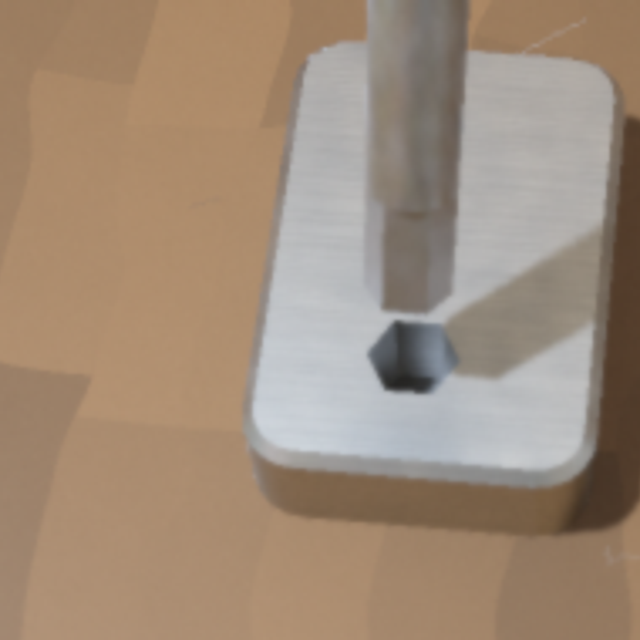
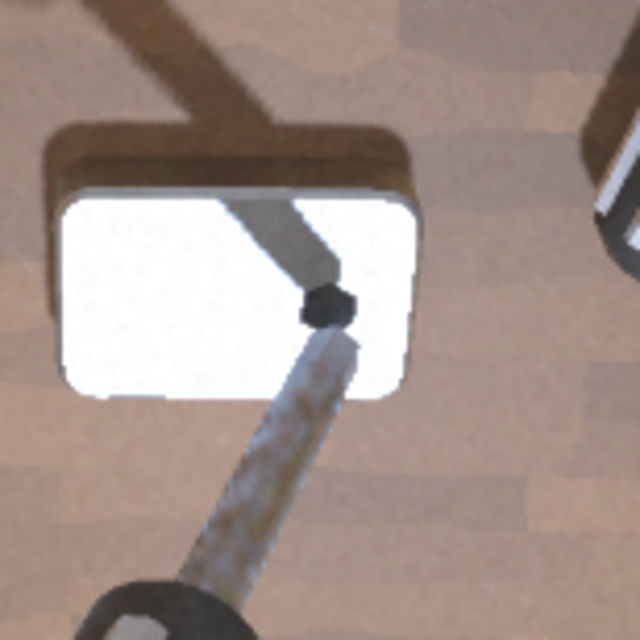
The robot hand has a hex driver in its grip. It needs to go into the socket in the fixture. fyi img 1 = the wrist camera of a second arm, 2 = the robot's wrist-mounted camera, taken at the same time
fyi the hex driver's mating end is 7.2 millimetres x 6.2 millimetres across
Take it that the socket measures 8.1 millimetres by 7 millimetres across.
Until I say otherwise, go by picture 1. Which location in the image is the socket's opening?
(413, 357)
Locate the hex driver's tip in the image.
(408, 293)
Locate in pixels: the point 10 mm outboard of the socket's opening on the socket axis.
(407, 287)
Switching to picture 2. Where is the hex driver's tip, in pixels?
(335, 349)
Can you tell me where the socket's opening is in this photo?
(328, 309)
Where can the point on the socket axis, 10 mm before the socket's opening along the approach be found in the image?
(335, 352)
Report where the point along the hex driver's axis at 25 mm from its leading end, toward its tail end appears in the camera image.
(279, 456)
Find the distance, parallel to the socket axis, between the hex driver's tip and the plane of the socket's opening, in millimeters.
9.2 mm
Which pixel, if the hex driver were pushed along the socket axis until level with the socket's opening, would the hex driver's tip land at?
(328, 309)
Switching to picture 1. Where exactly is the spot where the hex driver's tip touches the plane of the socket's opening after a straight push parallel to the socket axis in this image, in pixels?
(413, 357)
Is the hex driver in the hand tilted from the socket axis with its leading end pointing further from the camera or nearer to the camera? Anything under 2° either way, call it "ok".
Nearer
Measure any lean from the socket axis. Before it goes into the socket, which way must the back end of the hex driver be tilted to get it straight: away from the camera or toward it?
The back end must be tilted 18° toward the camera.
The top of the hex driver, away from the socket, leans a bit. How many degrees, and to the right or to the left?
6° to the right
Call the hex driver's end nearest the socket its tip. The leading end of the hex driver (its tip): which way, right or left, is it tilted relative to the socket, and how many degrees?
Left, 6°
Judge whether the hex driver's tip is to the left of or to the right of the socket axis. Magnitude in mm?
0.0 mm
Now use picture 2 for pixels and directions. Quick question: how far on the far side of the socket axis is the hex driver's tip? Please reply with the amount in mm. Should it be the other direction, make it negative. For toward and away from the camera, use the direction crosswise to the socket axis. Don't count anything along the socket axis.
0.0
